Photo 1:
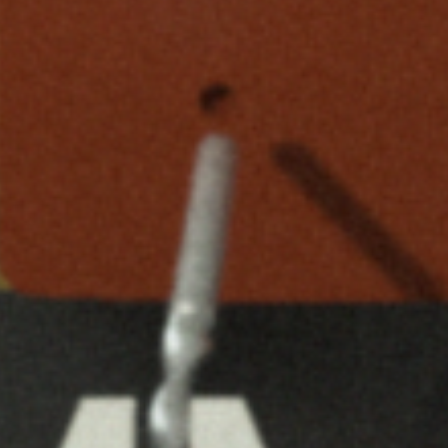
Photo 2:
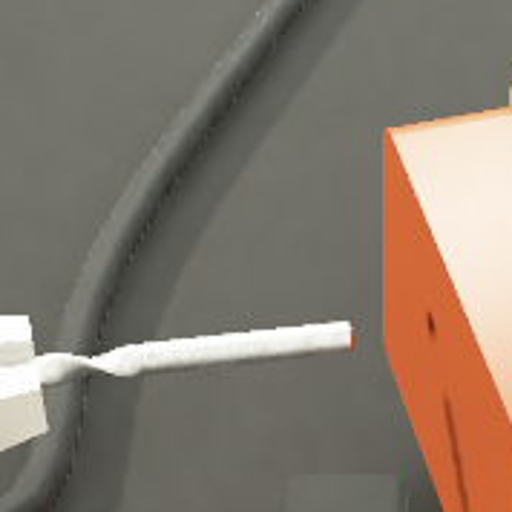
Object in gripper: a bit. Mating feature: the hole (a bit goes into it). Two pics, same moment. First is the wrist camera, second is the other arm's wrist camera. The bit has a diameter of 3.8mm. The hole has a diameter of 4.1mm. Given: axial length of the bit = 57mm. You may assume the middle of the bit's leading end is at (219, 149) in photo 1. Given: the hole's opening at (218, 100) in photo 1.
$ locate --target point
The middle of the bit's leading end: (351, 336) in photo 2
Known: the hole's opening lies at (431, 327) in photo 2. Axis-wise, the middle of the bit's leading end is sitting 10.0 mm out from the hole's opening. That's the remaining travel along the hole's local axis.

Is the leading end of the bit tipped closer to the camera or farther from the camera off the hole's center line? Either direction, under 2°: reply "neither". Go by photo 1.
neither

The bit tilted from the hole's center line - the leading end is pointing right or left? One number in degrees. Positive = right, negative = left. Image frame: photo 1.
6.8

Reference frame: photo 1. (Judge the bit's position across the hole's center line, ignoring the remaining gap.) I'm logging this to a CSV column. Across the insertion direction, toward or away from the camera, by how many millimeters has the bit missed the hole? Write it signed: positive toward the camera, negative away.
1

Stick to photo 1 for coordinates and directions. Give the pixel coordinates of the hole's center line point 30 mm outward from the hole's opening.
(228, 293)

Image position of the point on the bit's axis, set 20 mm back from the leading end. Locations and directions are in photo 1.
(198, 281)

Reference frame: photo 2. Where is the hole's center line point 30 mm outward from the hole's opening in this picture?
(188, 377)

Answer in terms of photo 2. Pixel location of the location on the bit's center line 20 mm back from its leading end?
(185, 355)

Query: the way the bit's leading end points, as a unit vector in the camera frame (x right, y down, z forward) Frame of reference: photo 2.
[0.99, -0.09, 0.15]

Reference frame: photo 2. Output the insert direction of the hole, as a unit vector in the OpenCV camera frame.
[0.96, -0.17, 0.23]

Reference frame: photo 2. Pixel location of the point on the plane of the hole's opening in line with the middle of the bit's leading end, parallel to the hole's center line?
(431, 320)

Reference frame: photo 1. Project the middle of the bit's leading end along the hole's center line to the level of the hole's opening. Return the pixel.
(216, 92)

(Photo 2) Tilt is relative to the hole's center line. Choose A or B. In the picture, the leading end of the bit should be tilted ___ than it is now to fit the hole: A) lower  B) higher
B

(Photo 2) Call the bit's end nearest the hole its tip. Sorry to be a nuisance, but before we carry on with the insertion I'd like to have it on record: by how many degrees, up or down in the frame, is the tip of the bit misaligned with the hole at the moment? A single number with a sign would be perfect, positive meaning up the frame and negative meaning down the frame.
-5.3°
